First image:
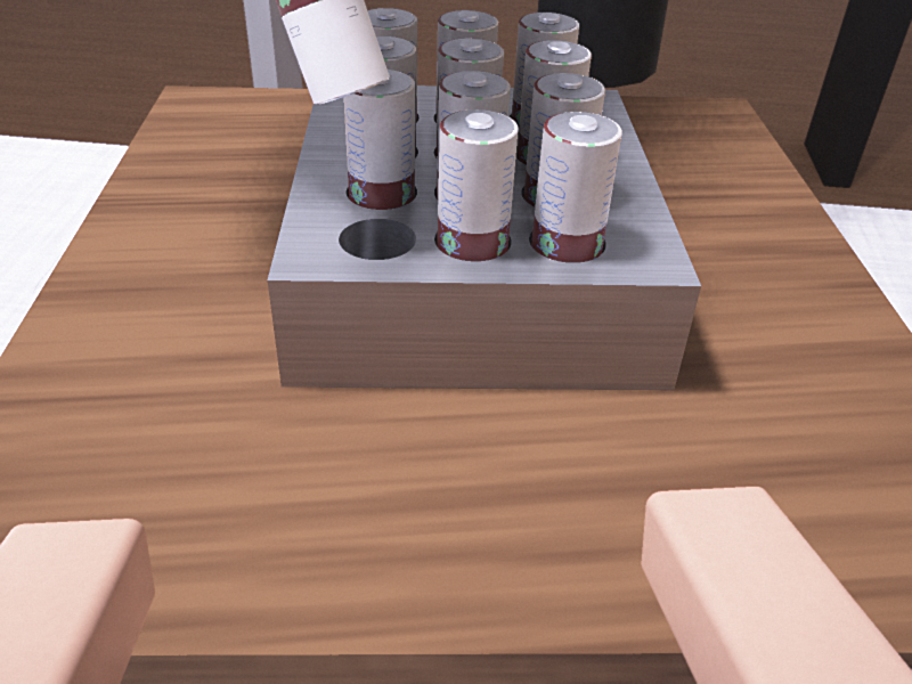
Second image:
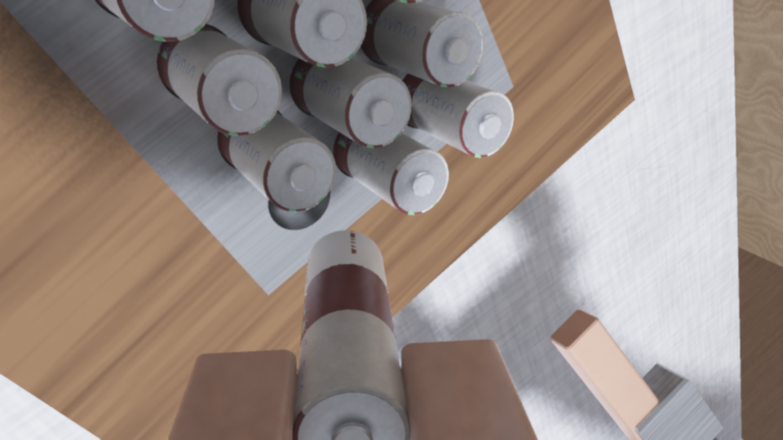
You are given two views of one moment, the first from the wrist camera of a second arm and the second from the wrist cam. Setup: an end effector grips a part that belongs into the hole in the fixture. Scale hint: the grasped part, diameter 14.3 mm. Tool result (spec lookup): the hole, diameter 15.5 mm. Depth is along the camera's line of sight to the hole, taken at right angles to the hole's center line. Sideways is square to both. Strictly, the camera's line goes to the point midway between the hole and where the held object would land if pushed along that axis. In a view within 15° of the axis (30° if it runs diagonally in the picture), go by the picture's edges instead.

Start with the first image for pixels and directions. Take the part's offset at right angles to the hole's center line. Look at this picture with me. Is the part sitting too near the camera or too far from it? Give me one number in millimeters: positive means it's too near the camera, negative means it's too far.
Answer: -1.3 mm
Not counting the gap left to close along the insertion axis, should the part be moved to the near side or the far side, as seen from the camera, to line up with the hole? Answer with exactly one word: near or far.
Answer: near
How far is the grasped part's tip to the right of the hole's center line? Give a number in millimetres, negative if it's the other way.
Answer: -3.6
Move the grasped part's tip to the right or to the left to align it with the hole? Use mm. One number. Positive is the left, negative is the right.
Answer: -3.6
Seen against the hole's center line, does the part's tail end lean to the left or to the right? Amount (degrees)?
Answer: Left, 18 degrees
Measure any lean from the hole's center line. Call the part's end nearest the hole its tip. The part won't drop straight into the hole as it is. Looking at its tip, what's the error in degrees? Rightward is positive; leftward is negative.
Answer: +18°
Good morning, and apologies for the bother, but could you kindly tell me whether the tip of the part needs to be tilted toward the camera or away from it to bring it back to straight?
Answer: Away
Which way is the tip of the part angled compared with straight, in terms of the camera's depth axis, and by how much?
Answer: Toward the camera, 20°
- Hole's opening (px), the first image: [377, 238]
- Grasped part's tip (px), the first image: [352, 92]
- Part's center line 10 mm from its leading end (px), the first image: [332, 35]
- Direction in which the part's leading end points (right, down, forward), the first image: [0.31, 0.89, 0.34]
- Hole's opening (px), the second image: [299, 199]
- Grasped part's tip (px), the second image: [345, 264]
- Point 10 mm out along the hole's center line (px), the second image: [318, 215]
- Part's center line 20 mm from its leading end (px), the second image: [347, 315]
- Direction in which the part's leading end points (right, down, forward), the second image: [-0.08, -0.35, 0.93]
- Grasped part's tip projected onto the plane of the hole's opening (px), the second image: [284, 206]
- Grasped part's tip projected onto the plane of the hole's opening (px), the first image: [359, 235]
